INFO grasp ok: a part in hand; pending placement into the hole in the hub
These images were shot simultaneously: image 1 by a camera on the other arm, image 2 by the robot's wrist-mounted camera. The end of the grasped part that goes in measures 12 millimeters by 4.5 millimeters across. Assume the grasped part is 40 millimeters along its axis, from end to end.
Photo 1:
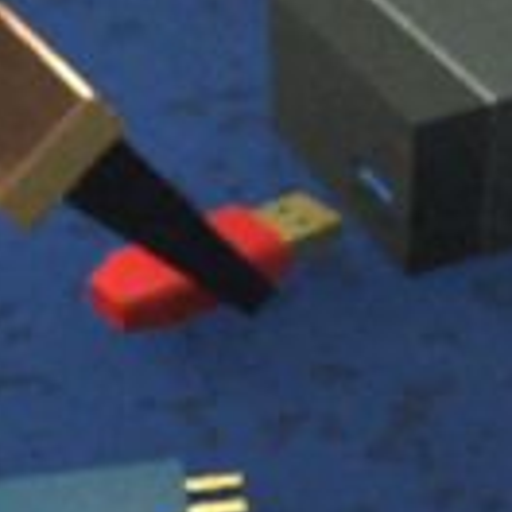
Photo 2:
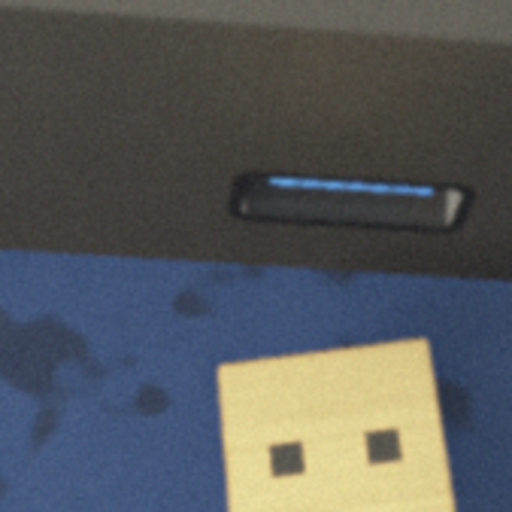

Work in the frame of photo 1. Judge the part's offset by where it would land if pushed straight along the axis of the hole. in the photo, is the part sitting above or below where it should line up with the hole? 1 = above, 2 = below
2
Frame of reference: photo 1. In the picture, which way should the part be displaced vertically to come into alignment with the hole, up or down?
Up
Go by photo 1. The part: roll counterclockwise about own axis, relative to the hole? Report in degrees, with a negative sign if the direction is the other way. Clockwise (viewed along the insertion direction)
+8
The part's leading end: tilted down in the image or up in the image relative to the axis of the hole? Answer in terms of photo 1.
Up
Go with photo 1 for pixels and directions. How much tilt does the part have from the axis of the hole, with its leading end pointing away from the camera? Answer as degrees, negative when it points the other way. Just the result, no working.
+6
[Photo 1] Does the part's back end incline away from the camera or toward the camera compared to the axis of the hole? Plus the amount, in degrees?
Toward, 6 degrees
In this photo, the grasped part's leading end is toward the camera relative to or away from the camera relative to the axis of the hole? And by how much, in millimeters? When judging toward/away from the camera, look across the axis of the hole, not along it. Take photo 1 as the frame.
Away, 2.8 mm
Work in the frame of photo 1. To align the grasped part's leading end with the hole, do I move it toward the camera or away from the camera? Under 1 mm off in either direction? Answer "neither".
Toward
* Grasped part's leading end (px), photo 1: (322, 216)
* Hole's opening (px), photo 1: (372, 190)
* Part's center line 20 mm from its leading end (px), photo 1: (218, 258)
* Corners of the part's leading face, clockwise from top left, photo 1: (300, 191), (343, 217), (345, 241), (302, 215)
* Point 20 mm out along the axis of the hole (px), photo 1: (261, 223)
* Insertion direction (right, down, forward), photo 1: [0.87, -0.27, 0.42]
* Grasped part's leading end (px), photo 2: (323, 362)
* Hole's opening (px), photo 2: (350, 202)
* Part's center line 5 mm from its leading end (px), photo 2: (334, 452)
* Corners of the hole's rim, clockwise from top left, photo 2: (248, 176), (463, 190), (448, 227), (241, 213)
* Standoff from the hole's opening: 8.4 mm
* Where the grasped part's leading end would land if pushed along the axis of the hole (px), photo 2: (325, 223)
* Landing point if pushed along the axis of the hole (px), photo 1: (368, 202)
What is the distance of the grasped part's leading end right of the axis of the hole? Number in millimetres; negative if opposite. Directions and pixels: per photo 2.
-1.5
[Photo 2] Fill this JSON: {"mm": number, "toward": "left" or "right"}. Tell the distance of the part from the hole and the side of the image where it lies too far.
{"mm": 1.5, "toward": "left"}
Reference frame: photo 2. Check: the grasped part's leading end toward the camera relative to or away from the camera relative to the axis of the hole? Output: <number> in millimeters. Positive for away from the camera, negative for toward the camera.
+2.9
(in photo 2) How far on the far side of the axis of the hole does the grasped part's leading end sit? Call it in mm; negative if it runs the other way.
+2.9
